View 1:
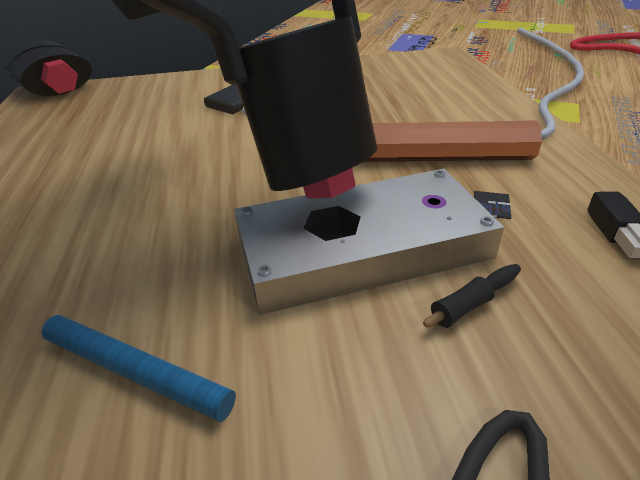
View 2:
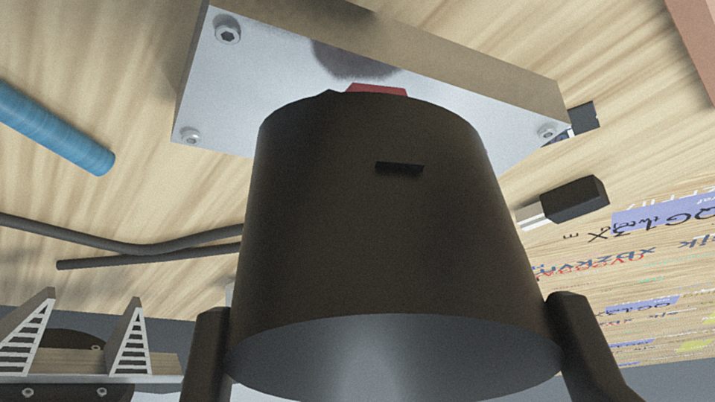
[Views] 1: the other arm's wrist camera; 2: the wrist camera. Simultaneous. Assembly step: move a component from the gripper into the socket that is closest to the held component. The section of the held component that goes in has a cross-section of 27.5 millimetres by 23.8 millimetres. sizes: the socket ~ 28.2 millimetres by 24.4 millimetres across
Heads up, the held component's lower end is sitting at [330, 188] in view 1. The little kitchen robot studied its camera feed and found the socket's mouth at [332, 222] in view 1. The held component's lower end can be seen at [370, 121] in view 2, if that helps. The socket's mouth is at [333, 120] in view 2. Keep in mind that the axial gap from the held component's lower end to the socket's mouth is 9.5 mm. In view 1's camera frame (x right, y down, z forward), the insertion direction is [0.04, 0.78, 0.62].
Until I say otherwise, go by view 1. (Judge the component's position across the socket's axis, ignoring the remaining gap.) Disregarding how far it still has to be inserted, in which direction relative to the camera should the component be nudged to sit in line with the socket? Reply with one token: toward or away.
toward

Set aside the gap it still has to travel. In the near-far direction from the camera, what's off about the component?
It's too far from the camera.

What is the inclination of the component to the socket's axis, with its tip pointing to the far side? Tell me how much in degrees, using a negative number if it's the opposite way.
-11.9

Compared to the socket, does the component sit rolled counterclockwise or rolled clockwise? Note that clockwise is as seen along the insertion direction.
Counterclockwise

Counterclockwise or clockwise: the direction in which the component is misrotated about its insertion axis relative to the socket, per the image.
counterclockwise
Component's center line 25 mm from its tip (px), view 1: [317, 137]
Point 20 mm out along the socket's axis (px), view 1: [331, 185]
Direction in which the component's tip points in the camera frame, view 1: [0.24, 0.87, 0.43]
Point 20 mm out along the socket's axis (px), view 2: [336, 177]
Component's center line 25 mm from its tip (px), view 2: [377, 184]
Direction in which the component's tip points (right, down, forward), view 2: [-0.05, -0.71, 0.70]
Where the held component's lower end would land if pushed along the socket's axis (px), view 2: [367, 94]
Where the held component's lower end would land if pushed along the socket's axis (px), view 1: [331, 204]

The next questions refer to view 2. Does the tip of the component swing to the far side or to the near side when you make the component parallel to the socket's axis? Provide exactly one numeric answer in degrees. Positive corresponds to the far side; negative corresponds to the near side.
-16.9
